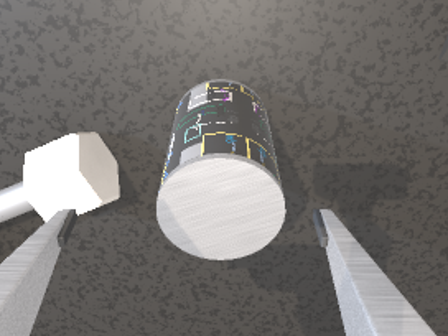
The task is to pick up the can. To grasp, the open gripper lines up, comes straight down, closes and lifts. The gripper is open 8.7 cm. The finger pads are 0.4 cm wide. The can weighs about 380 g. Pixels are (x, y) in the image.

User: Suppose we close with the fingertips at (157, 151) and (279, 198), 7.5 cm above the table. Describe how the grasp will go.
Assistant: It's held firmly, and lifts cleanly.
